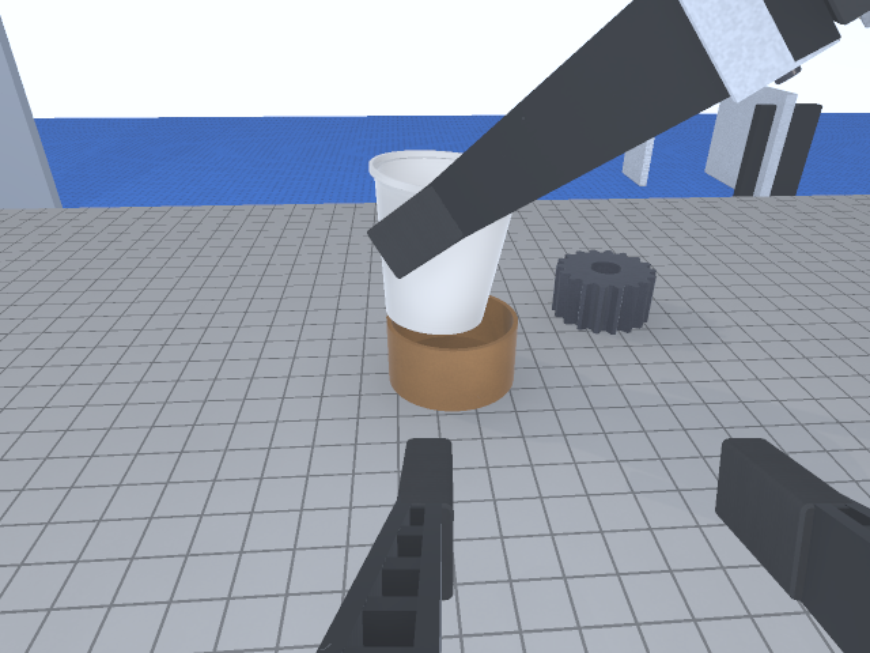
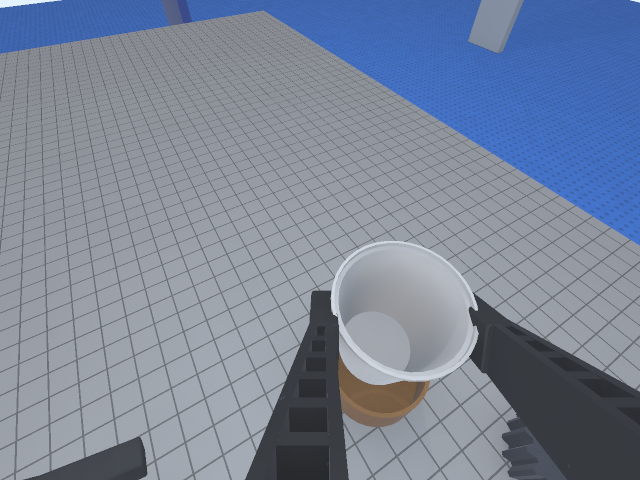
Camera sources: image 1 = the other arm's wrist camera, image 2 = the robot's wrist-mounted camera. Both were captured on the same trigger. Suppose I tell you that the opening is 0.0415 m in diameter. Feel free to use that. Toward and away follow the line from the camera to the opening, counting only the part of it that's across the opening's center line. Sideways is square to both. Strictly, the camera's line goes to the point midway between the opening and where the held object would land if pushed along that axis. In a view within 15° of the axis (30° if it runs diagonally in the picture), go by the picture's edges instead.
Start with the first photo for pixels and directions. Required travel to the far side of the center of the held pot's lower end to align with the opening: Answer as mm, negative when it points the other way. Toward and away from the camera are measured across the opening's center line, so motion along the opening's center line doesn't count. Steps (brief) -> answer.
The first photo: lower end at (434, 310), opening at (452, 317)
The second photo: lower end at (375, 345), opening at (379, 360)
Let g be the gap along the axis, d the offset away from the first photo's camera, and s the offset to the right in the first photo
s ≈ -6.0 mm
In the first photo it looks 2.1 mm out along the axis: 0.88 g + 0.47 d + 0.01 s = 2.1
In the second photo it looks 4.9 mm out along the axis: 0.35 g + 0.78 d - 0.51 s = 4.9
Solving: g = 1.6 mm, d = 1.7 mm
So: -1.7

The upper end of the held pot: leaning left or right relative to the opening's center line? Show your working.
Lower end at (434, 310)
20 mm back along its center line: (439, 256)
If it were straight, that would be at (434, 256)
The difference has a component of 5.3 px right
At about 3.08 px/mm, that's 5.3 / 3.08 = 1.7 mm
Its upper end leans asin(1.7 / 20) = 5° that way, so its lower end points left
So: Right
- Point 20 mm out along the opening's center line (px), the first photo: (452, 262)
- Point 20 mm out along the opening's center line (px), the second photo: (386, 343)
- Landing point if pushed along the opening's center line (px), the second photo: (374, 346)
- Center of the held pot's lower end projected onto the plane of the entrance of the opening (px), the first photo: (434, 315)

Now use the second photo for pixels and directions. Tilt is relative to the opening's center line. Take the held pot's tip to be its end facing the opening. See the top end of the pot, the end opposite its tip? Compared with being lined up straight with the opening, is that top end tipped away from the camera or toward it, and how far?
Toward the camera, 2 degrees.

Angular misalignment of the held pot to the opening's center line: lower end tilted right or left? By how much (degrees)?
4° left

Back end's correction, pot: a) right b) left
b
